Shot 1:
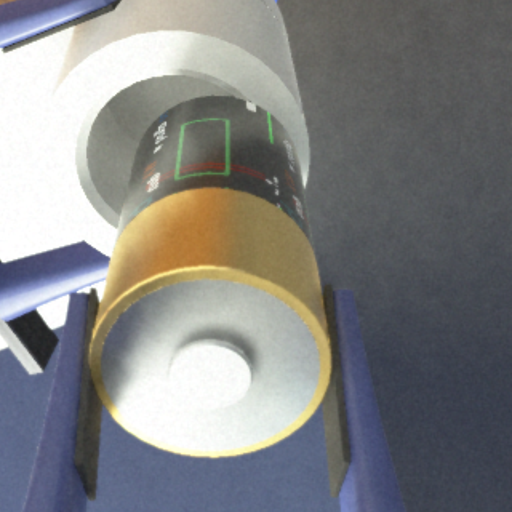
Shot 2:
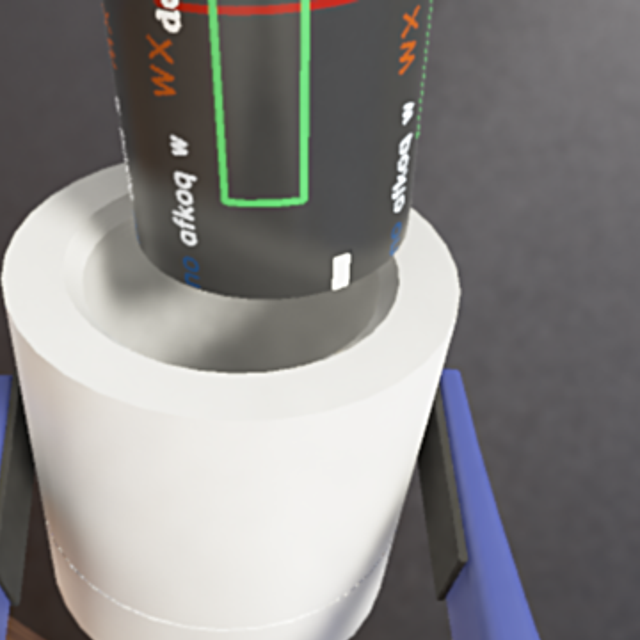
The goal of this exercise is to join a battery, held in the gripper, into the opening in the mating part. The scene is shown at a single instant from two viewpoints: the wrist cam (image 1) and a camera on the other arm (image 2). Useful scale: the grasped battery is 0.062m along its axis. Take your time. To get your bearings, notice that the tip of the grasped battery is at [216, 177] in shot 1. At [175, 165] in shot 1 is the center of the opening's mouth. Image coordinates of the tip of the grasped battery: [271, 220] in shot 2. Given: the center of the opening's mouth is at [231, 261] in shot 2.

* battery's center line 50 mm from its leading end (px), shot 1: [211, 324]
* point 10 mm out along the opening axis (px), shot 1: [173, 192]
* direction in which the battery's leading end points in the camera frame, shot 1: [0.02, -0.60, 0.80]
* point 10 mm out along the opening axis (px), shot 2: [235, 185]
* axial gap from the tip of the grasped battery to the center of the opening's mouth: 1.5 mm
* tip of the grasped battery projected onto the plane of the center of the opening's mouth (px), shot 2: [270, 230]
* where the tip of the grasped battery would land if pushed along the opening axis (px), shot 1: [216, 173]
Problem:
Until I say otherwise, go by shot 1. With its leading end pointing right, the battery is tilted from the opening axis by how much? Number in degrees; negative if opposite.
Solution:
2
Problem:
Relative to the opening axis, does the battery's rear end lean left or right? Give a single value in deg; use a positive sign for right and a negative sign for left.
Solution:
-2
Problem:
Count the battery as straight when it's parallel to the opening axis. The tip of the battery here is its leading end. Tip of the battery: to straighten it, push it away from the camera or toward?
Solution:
Toward
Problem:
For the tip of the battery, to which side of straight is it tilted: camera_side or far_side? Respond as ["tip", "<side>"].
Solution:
["tip", "far_side"]
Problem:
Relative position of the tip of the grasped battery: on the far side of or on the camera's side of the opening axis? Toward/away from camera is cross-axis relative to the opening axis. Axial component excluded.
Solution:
far side
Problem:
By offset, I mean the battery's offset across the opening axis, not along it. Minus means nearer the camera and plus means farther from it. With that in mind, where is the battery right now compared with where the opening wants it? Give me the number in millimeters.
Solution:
+1.5 mm
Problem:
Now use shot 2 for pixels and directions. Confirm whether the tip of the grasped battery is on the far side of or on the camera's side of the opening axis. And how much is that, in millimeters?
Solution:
far side, 7.1 mm
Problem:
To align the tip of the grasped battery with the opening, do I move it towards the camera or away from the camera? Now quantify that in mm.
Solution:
towards, 7.1 mm
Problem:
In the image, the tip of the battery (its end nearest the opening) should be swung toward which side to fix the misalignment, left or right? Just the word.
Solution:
left
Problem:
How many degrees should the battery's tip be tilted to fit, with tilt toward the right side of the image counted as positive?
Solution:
-5°
